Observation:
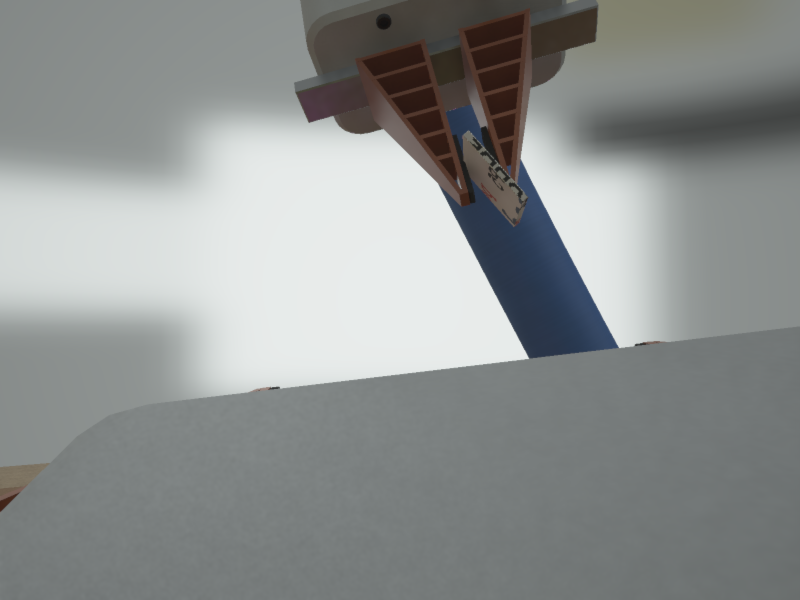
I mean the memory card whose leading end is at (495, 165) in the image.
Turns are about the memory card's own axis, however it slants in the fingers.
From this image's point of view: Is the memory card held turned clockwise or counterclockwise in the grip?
counterclockwise
